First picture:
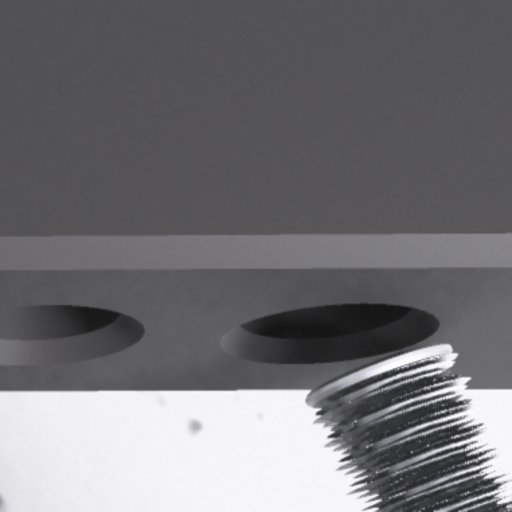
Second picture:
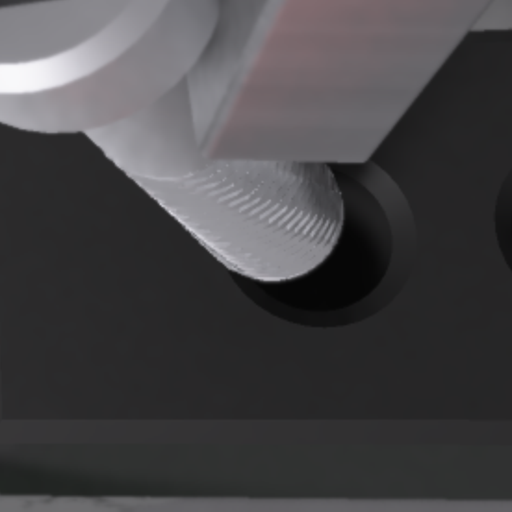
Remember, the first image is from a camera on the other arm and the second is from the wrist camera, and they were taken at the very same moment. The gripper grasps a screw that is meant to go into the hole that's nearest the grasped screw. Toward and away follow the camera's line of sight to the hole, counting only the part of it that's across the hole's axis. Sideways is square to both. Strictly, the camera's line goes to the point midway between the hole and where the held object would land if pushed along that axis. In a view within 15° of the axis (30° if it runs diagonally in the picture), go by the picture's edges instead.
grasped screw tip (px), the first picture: [374, 370]
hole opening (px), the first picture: [327, 335]
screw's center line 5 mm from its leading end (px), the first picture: [411, 444]
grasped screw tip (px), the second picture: [272, 214]
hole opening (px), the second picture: [315, 233]
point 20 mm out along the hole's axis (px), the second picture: [355, 155]
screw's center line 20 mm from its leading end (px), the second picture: [203, 136]
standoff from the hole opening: 2.0 mm
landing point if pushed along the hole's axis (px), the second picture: [269, 221]
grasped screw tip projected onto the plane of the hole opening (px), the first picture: [369, 339]

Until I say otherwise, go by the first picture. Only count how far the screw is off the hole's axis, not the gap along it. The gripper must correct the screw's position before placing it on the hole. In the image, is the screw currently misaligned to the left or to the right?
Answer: To the right

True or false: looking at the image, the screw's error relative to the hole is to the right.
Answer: True

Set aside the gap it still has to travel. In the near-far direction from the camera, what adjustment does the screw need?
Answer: Move it nearer the camera.

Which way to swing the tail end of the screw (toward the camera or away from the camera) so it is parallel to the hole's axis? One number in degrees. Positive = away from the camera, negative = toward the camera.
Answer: -7
